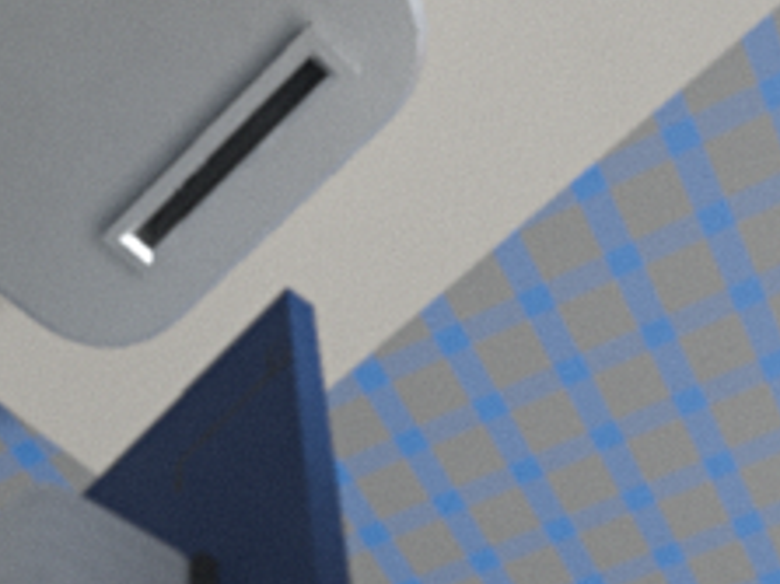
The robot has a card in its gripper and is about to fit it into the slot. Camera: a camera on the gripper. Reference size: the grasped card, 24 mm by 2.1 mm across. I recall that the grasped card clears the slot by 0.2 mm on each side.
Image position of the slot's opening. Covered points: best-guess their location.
x=226, y=160
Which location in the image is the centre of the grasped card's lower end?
x=171, y=422
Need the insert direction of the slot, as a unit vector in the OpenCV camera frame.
[0.02, -0.50, 0.87]
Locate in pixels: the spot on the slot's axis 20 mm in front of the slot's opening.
x=209, y=254
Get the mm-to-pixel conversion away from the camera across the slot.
10.2
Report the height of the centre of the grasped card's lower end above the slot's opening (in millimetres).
42.5
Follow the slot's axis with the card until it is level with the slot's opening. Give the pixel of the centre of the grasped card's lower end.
x=219, y=168
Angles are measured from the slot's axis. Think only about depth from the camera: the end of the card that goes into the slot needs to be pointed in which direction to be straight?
Away from the camera
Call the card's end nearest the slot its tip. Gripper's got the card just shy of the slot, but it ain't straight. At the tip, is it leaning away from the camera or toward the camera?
Toward
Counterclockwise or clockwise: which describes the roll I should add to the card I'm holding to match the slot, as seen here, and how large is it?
Clockwise, 3°.
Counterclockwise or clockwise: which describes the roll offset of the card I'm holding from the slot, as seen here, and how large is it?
Counterclockwise, 3°.
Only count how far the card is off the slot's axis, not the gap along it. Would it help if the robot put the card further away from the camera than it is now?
No
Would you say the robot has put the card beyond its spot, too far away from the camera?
Yes
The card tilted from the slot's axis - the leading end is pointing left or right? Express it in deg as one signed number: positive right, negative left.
-5
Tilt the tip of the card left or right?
Right
